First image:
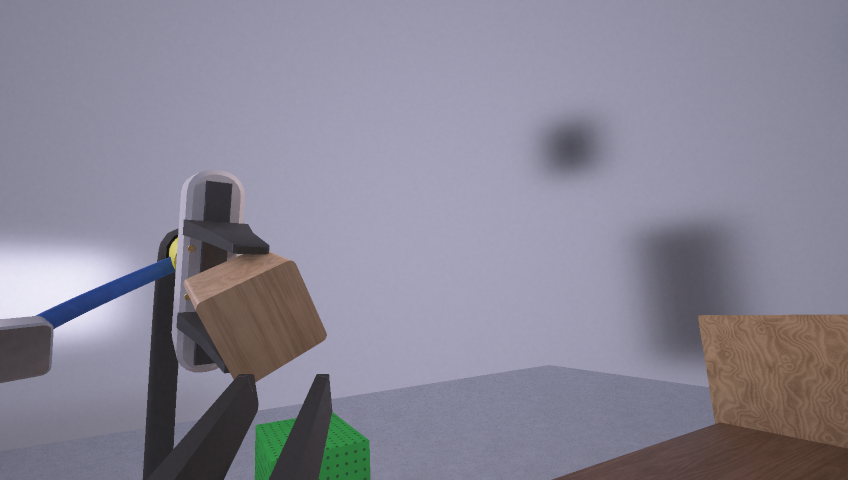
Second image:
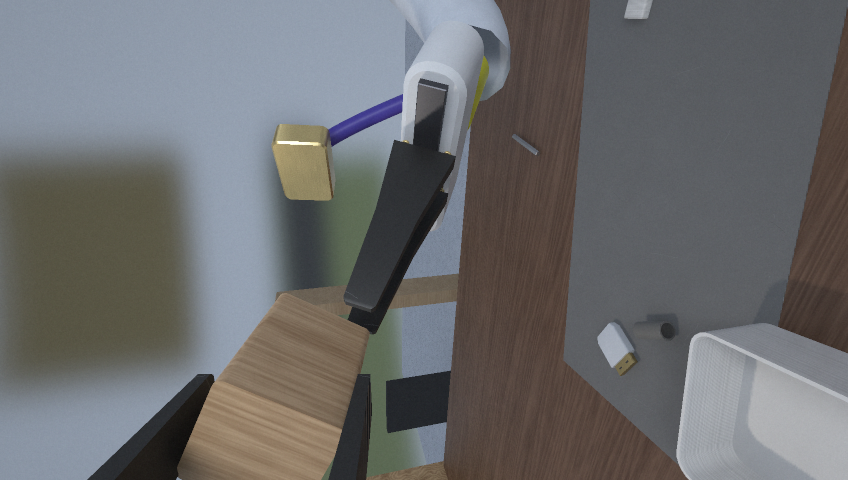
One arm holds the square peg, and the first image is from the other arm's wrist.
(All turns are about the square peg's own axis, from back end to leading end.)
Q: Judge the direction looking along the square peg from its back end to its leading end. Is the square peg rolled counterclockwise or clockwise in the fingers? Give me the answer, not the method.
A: Clockwise
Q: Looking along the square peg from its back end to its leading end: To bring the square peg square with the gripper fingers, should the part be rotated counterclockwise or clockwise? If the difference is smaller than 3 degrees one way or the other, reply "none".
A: Counterclockwise
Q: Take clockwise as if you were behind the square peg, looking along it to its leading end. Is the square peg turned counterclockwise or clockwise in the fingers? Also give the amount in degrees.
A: Clockwise, 28 degrees
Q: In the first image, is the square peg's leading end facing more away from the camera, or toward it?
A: Toward
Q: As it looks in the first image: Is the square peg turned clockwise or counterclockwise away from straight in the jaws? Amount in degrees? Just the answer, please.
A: Counterclockwise, 28 degrees
